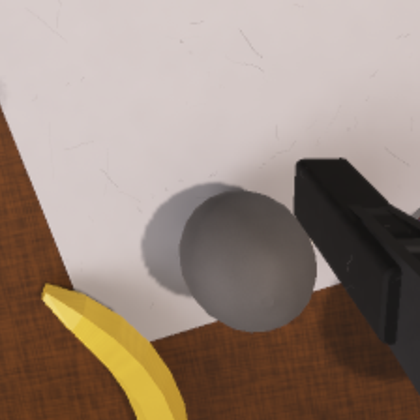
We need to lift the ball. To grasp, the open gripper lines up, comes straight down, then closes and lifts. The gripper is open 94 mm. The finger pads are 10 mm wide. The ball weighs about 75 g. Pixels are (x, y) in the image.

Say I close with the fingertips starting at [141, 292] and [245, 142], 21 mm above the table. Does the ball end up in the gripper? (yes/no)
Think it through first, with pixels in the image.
Way in: clear.
The fingers overlap it by 31 mm from their tips.
They meet a corner or a slope.
That's too steep for friction to hold.
Answer: no
